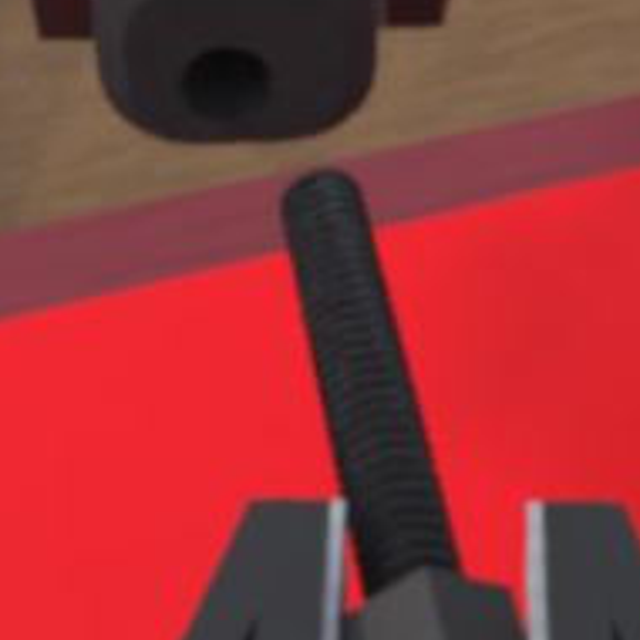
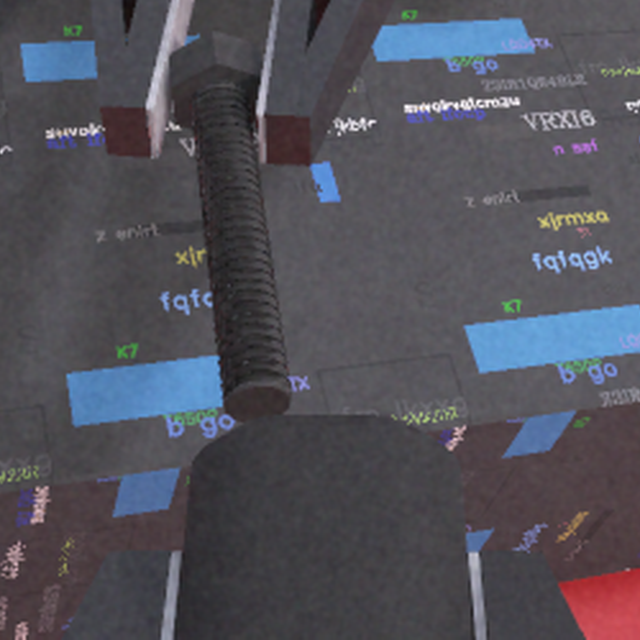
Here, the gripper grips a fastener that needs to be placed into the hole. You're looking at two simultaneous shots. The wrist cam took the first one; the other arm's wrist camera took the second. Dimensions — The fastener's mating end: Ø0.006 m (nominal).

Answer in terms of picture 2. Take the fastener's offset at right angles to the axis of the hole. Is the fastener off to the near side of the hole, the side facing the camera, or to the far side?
far
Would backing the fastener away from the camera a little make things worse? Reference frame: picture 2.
Yes
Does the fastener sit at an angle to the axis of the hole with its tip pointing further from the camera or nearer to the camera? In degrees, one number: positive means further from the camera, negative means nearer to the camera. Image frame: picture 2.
0
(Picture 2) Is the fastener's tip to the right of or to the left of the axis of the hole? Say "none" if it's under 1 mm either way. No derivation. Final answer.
Left
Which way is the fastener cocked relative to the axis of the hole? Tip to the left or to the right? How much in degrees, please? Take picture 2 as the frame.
9° right
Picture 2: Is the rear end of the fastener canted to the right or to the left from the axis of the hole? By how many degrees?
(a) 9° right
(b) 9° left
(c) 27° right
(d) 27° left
b
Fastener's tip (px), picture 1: [320, 198]
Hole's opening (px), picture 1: [227, 85]
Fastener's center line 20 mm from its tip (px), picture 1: [371, 411]
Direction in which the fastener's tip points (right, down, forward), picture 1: [-0.21, -0.50, 0.84]
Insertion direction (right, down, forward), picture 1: [-0.06, -0.51, 0.86]
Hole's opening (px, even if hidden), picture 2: [334, 477]
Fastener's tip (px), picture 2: [258, 405]
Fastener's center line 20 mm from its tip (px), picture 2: [234, 223]
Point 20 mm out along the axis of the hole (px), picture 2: [335, 272]
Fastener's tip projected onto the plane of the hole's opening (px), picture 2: [253, 500]
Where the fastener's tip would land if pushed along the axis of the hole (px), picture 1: [319, 119]
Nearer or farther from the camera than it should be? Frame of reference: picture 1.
farther
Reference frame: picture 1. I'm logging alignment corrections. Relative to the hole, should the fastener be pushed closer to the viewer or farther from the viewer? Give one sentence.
It should be pushed closer to the viewer.
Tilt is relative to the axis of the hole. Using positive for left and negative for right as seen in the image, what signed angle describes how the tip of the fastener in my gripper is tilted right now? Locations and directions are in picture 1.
9°
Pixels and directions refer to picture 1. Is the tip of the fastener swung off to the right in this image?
No.
